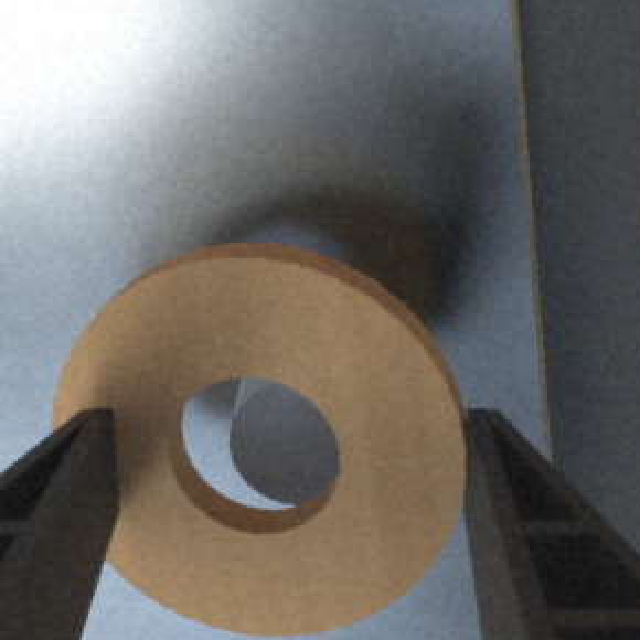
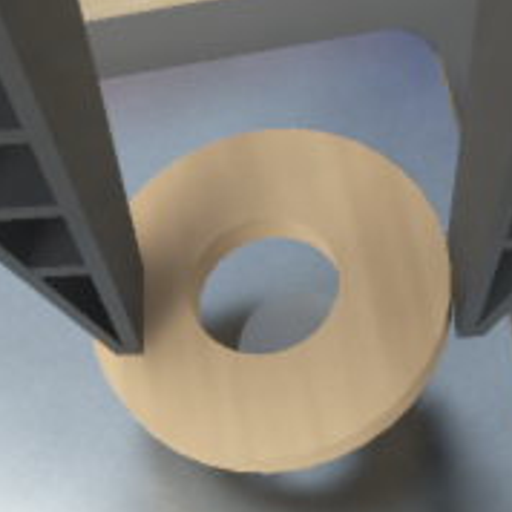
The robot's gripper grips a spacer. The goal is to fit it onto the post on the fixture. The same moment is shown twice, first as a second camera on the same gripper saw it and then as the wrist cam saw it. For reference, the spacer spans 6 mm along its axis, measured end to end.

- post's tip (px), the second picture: (302, 348)
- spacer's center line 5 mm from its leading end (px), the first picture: (255, 455)
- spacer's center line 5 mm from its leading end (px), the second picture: (264, 286)
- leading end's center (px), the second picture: (271, 302)
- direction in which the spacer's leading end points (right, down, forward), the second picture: [0.24, 0.41, 0.88]
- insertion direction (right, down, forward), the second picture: [0.11, 0.43, 0.90]

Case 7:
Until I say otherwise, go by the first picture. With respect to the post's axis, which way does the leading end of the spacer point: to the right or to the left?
right

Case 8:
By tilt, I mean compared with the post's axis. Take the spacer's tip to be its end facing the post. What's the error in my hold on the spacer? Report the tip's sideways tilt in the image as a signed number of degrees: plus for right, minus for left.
8°
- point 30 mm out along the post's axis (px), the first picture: (286, 583)
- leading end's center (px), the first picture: (264, 435)
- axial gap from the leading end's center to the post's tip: 0.6 cm
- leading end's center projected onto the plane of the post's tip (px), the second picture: (272, 322)
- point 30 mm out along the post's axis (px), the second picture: (297, 244)

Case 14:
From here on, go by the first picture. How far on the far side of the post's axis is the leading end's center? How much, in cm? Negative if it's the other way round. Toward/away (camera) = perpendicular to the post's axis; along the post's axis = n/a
-0.4

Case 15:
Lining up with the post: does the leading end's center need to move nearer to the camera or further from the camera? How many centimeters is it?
0.4 cm further
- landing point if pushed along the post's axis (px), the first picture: (267, 411)
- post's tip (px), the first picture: (299, 443)
